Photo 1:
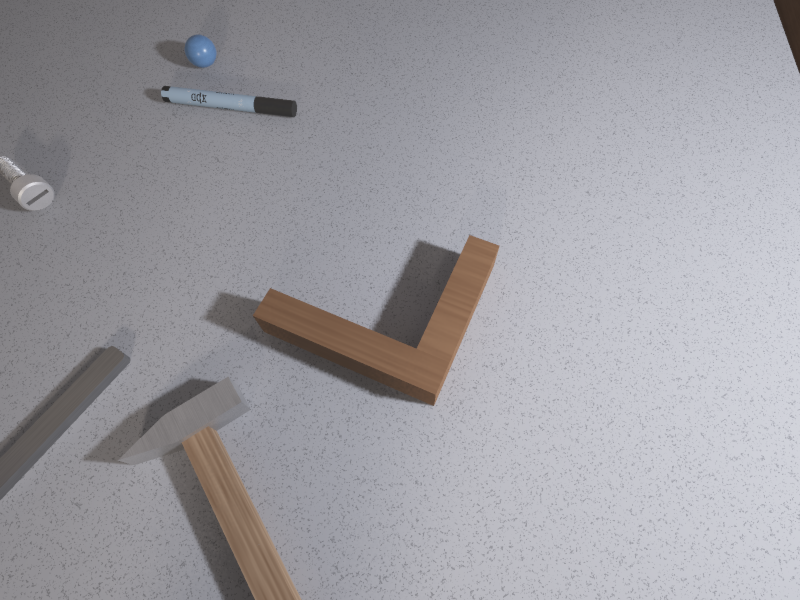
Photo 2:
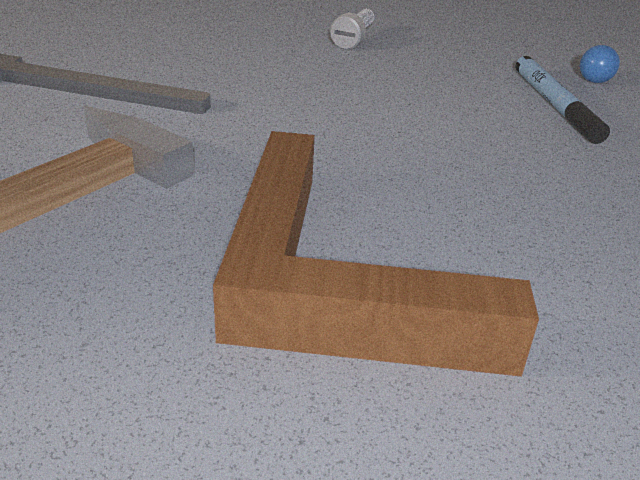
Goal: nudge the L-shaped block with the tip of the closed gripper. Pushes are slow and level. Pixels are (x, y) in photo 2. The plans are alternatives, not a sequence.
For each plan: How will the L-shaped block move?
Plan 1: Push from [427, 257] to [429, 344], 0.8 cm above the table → It slides, and turns clockwise by about 25° (seen from above).
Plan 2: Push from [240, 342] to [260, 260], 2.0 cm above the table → It slides, and turns clockwise by about 25° (seen from above).
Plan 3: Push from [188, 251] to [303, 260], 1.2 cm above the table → It slides along with almost no turn.
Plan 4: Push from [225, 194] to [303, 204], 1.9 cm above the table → It slides, and turns clockwise by about 15° (seen from above).
